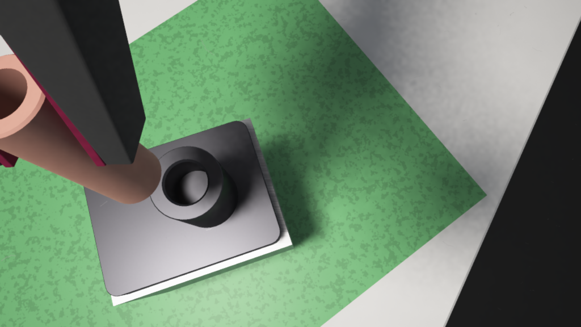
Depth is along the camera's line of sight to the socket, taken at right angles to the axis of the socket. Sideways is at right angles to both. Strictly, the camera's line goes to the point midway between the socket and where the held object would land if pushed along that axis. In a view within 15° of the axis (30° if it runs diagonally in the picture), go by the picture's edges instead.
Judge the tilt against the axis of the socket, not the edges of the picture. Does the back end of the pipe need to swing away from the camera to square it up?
No

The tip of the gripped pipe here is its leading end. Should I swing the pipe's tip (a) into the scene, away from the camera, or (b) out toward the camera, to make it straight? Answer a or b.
a

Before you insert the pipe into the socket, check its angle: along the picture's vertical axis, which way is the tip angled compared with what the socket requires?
Down

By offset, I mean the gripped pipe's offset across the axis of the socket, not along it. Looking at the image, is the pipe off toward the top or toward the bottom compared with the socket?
It's off toward the bottom of the image.

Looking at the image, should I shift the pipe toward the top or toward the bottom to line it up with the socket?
Shift it toward the top of the image.
